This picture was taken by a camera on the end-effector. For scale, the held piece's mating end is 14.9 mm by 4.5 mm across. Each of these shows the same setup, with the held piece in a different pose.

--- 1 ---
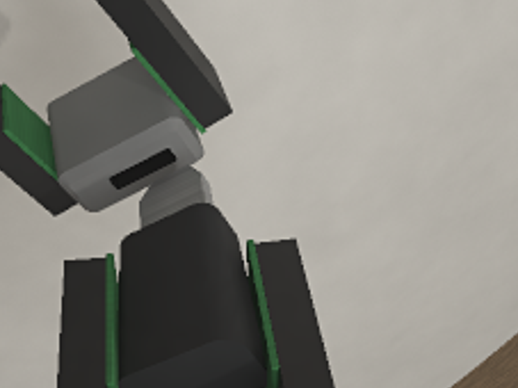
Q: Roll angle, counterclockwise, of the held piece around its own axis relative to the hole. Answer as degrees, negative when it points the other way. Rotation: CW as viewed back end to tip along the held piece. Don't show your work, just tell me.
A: 2.1
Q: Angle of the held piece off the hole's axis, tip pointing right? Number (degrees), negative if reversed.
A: 7.2
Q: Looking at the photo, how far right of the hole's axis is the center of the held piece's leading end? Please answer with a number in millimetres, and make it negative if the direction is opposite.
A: 6
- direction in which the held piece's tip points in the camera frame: [-0.04, -0.49, 0.87]

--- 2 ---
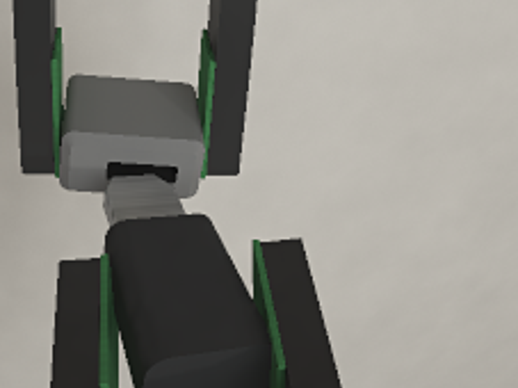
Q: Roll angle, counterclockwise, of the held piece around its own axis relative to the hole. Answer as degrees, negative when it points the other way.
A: 0.7
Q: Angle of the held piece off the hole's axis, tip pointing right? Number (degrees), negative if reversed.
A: -11.8
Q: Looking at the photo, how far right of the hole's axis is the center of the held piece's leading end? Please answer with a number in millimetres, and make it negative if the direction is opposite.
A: -2
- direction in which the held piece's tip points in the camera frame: [-0.25, -0.48, 0.84]
